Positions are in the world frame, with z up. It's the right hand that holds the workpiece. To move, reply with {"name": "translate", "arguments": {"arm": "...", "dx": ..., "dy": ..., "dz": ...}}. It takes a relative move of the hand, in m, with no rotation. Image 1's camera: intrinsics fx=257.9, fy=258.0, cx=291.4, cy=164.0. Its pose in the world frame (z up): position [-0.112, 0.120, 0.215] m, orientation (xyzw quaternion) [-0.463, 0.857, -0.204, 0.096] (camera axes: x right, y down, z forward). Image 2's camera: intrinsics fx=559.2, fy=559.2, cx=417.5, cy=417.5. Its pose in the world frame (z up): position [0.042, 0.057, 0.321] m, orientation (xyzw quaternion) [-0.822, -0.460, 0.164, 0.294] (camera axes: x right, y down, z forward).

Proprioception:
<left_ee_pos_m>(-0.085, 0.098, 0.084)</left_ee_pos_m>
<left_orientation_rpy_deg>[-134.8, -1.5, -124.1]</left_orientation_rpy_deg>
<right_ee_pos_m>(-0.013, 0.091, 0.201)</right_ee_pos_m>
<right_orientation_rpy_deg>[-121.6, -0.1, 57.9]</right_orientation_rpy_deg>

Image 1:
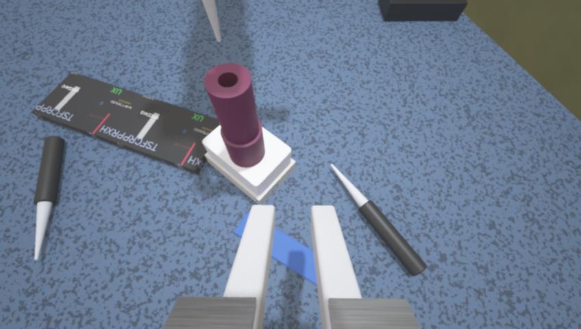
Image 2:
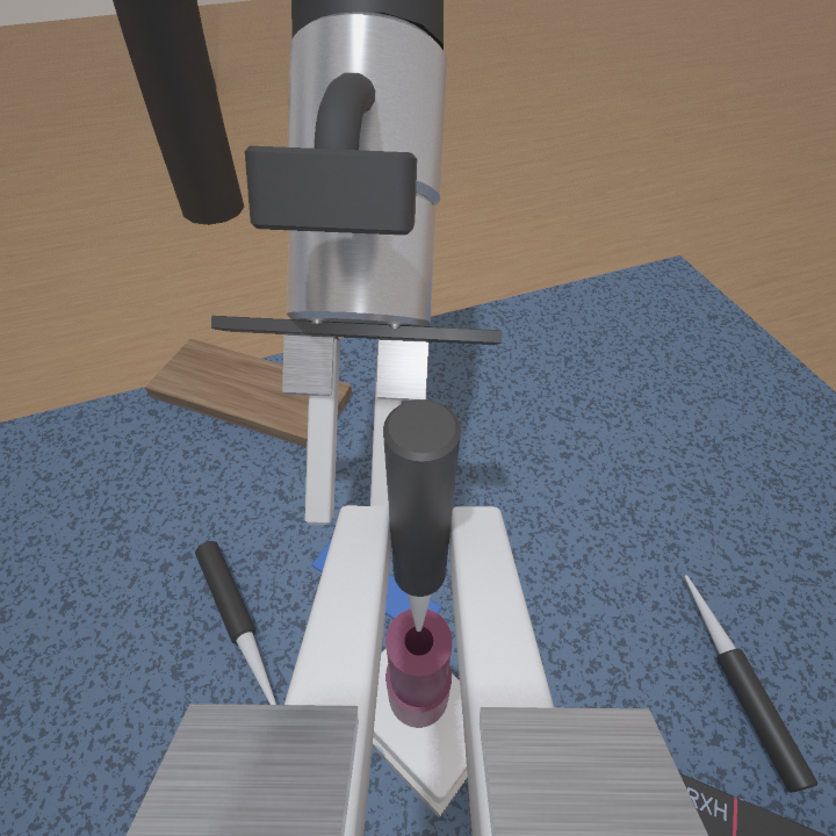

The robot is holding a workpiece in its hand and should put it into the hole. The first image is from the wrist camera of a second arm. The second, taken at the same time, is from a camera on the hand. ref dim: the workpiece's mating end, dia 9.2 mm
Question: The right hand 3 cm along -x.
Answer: {"name": "translate", "arguments": {"arm": "right", "dx": -0.030, "dy": 0.000, "dz": 0.000}}
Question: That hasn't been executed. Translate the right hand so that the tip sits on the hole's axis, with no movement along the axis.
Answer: {"name": "translate", "arguments": {"arm": "right", "dx": -0.002, "dy": 0.002, "dz": 0.000}}
